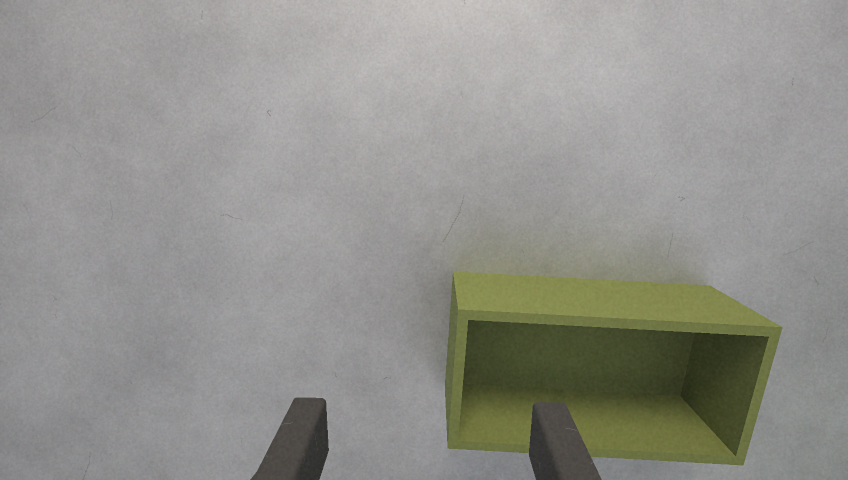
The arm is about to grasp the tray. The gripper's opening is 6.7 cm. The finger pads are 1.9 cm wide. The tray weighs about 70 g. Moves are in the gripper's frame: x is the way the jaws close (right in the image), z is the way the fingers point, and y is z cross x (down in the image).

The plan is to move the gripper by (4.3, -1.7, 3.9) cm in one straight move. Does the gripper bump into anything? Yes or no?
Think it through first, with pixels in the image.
Path of the gripper's tip: (428, 427) to (536, 330)
Height above the table: 6.9 cm to 3.1 cm
After 4.9 cm, a finger hits the tray at (638, 329).
Answer: Yes

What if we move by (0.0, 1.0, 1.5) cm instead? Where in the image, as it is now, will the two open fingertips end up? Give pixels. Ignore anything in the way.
(338, 420) and (519, 424)

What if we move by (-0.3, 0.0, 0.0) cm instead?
(317, 425) and (519, 429)
